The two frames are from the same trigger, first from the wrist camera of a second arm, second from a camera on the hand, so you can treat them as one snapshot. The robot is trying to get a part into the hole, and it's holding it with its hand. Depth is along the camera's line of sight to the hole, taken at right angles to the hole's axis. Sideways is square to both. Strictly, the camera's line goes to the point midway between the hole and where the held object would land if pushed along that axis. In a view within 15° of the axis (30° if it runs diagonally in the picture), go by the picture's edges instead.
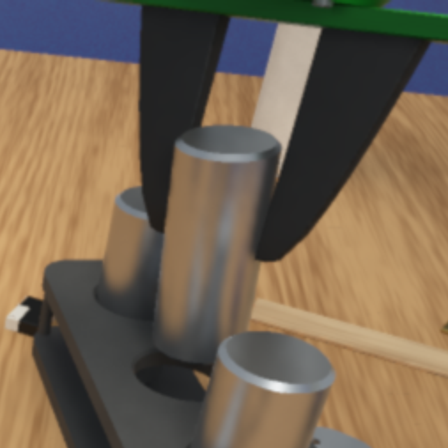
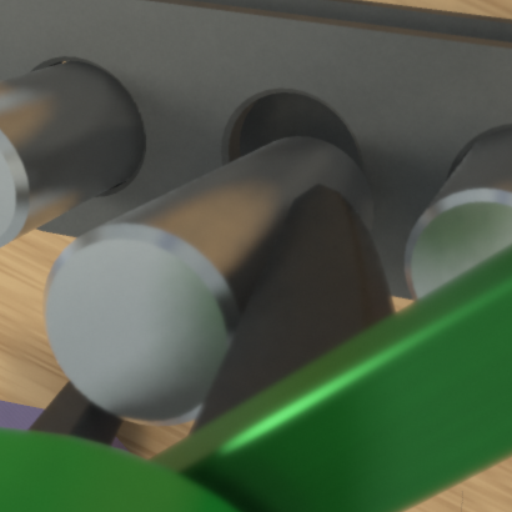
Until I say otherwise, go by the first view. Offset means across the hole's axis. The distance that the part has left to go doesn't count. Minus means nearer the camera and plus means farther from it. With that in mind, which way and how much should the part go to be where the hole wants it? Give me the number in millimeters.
-8.7 mm
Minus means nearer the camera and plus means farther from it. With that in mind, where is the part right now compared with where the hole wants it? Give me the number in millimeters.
+8.7 mm
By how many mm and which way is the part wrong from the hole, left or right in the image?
2.5 mm right
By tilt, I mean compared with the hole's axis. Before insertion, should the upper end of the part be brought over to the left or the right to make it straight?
right
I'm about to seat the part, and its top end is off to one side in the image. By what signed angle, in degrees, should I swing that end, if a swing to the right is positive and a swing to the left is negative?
6°
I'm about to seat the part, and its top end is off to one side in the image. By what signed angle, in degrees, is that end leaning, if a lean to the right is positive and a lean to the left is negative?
-6°
